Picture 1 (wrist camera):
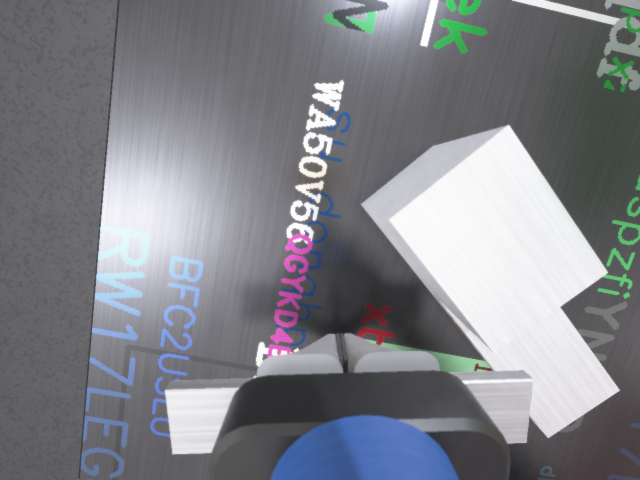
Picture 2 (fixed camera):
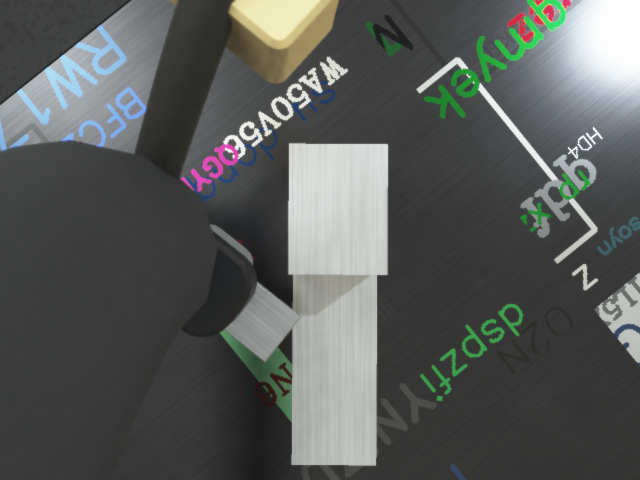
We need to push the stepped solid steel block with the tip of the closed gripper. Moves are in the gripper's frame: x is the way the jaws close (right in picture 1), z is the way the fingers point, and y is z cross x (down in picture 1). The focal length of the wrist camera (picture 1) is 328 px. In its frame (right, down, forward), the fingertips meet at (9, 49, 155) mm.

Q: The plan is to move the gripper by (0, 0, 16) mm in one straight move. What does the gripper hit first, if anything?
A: The table
